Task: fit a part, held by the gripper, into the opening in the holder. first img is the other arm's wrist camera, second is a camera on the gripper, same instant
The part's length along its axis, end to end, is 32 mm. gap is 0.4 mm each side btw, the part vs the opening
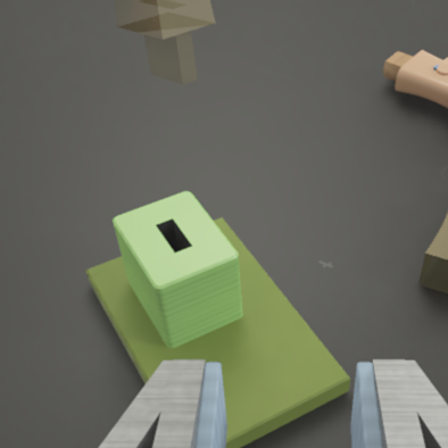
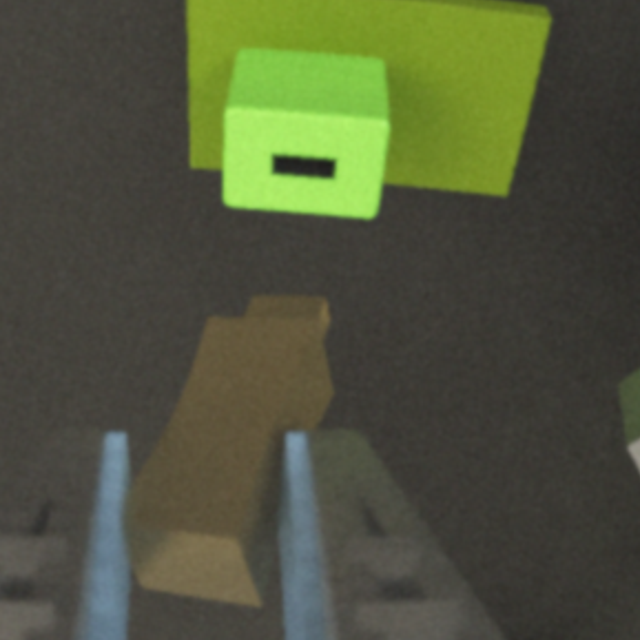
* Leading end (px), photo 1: (174, 77)
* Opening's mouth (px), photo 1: (173, 235)
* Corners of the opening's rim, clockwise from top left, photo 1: (155, 224), (172, 218), (192, 246), (174, 253)
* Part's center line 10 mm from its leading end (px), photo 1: (163, 8)
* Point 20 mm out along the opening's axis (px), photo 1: (158, 144)
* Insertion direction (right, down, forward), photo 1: [0.00, 0.67, 0.75]
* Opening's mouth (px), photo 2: (303, 166)
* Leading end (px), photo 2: (292, 305)
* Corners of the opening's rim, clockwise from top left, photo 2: (271, 153), (337, 158), (335, 180), (270, 174)
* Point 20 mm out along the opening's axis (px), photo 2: (296, 267)
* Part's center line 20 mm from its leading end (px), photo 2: (233, 450)
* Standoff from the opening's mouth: 30.5 mm
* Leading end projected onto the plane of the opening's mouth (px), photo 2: (304, 139)
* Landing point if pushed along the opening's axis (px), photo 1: (194, 226)
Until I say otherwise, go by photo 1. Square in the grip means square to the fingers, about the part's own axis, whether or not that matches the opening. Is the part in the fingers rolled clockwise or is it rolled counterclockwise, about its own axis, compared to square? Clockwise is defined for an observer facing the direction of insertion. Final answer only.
Counterclockwise
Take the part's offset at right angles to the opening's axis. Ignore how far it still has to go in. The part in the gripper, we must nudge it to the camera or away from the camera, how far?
To the camera, 1.6 mm.
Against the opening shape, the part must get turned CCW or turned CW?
CW
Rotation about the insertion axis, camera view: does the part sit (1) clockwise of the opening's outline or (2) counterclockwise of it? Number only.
2
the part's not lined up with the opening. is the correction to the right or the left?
to the left
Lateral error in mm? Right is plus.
4.0 mm
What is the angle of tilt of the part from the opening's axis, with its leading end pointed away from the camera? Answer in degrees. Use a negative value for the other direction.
-12
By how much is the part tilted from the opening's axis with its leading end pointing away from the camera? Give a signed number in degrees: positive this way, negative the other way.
-12
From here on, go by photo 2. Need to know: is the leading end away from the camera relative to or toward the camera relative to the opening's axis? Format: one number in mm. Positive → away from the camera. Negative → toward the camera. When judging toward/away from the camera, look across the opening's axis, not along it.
-4.3
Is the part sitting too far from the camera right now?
No
